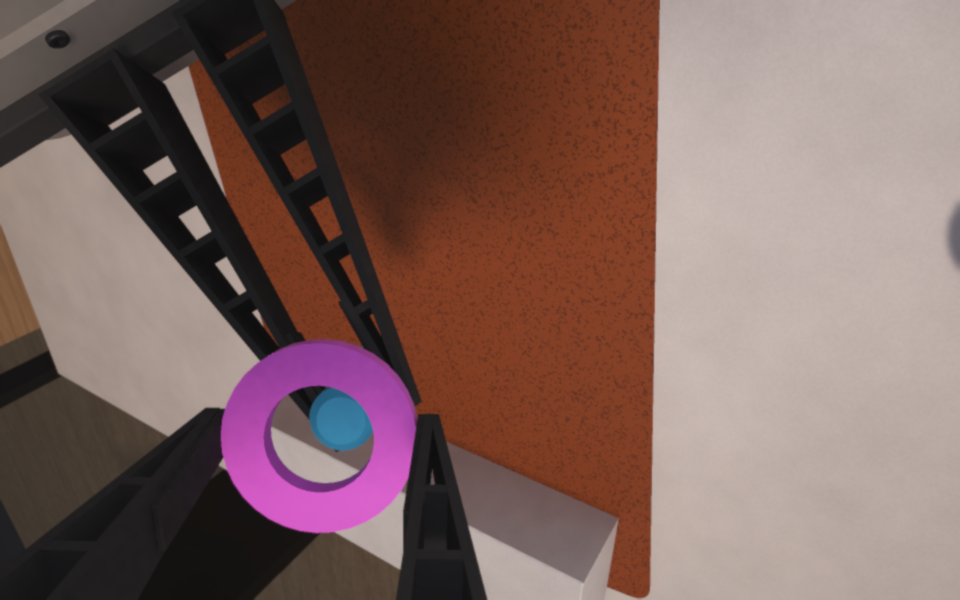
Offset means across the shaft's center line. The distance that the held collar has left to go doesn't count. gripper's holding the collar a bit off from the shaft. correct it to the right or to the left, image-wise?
to the right

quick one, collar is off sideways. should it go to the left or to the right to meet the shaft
to the right

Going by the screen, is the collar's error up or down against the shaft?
The error is down on the screen.
